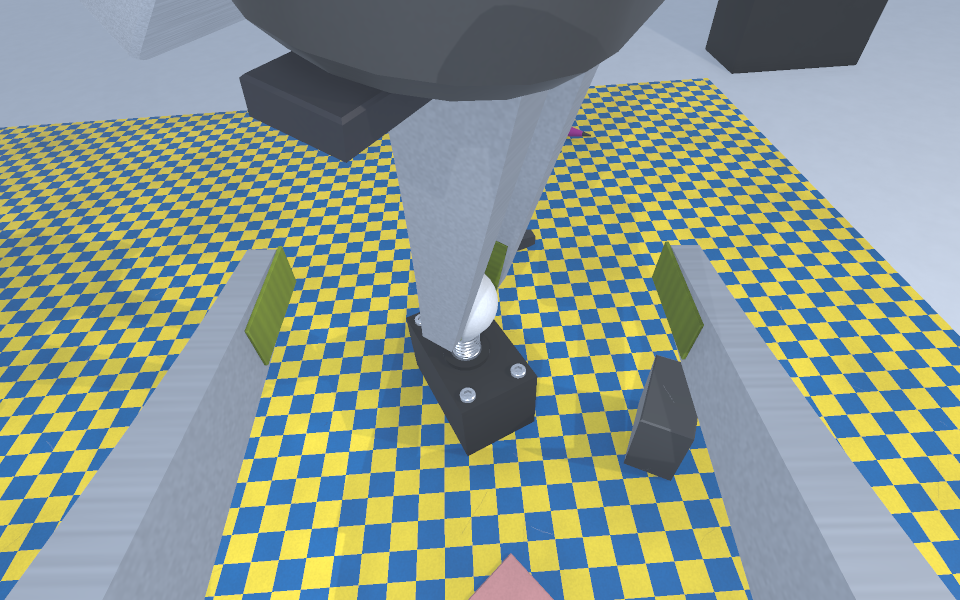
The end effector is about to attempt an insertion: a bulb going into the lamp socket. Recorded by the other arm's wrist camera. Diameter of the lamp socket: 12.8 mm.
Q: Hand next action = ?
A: It's lined up and straight, so slide it straight in.
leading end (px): [466, 348]
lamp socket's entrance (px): [466, 348]
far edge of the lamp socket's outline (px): [464, 336]
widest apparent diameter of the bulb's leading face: 28 px
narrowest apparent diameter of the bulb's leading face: 22 px
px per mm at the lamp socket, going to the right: 2.4
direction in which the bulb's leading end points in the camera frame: [0.05, 0.69, 0.72]

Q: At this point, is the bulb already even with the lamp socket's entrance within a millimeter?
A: yes
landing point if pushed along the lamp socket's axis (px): [466, 348]
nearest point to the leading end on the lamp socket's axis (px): [466, 348]
